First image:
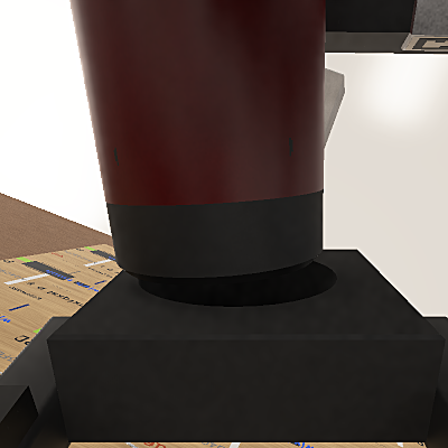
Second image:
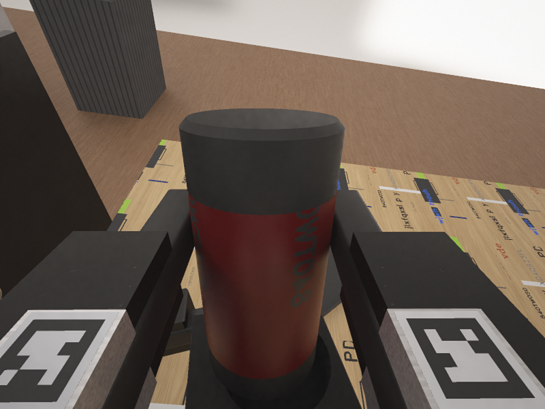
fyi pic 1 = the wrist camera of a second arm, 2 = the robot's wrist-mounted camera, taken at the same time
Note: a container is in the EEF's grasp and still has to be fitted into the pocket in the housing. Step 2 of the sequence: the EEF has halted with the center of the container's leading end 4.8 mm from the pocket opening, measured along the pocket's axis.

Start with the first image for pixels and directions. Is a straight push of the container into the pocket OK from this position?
Not yet. Tilt the container's rear end 3° right, pivoting on its leading end. Move the container 3.8 mm right and 5.2 mm away from the camera. Then push it straight in.

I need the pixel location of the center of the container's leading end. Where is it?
(221, 259)

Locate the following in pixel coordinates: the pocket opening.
(238, 273)

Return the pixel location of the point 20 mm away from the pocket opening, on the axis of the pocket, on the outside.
(236, 187)

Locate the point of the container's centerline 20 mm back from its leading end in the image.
(213, 164)

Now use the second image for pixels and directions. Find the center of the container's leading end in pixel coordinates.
(262, 345)

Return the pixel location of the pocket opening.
(276, 357)

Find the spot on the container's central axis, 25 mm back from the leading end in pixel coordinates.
(262, 303)

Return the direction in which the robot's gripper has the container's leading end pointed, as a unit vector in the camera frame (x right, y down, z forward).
[-0.02, 0.90, 0.43]

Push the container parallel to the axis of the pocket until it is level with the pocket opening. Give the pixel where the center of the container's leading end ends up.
(262, 352)

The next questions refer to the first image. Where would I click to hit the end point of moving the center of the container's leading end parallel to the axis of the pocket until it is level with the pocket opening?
(222, 280)
